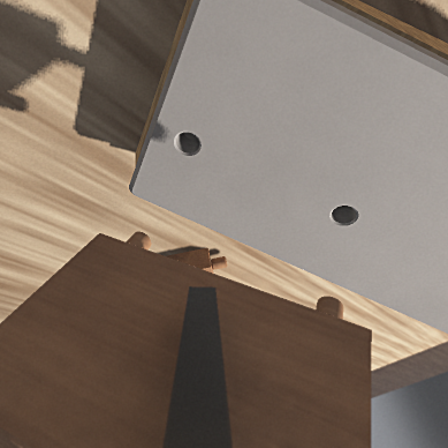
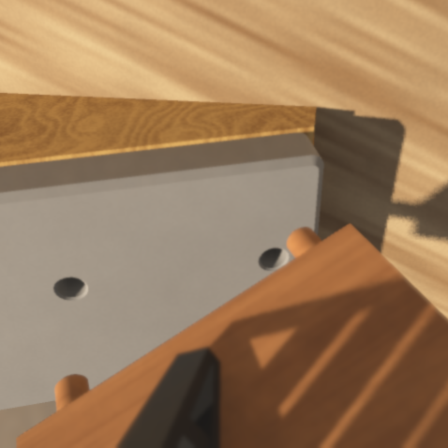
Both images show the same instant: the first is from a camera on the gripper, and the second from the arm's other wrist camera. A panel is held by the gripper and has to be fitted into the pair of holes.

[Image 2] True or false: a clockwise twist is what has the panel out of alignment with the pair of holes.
False
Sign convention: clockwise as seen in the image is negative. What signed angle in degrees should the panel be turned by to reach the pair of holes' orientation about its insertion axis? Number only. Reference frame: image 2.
-21
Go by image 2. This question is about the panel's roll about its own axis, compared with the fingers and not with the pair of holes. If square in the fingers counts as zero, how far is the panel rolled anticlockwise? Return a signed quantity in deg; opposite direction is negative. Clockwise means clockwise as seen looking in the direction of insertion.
1
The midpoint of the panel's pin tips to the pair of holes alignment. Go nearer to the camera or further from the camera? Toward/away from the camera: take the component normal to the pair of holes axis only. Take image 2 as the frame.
Further
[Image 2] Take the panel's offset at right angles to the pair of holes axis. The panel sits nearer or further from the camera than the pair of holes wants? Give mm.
Nearer, 12 mm.
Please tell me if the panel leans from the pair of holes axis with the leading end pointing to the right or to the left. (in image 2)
Left
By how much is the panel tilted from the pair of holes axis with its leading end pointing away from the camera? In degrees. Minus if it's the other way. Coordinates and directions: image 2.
0
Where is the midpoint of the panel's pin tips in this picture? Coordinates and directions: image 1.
[228, 268]
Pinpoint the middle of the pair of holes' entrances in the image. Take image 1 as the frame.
[267, 180]
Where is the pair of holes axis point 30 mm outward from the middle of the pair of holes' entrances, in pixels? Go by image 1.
[259, 275]
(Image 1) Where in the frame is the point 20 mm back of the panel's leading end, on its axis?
[190, 343]
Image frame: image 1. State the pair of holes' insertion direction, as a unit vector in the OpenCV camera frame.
[0.18, -0.56, 0.81]
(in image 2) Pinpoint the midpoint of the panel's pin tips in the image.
[187, 308]
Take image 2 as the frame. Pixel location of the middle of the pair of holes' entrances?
[174, 273]
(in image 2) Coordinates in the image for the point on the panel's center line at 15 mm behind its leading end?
[219, 383]
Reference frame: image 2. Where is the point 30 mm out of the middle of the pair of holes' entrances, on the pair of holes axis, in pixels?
[185, 400]
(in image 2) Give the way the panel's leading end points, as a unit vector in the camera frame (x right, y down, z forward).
[-0.39, -0.53, 0.76]
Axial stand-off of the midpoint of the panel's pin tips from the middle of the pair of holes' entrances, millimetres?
21 mm
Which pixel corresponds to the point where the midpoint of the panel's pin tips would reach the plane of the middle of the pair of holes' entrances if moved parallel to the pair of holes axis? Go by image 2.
[178, 230]
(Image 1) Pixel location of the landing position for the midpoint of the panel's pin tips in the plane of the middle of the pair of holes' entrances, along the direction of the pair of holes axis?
[239, 208]
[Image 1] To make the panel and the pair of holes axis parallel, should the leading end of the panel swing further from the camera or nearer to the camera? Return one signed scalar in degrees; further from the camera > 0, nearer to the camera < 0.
-5
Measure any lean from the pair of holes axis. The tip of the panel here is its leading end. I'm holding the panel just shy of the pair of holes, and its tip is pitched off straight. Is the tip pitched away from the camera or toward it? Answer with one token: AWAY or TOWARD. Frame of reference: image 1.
AWAY
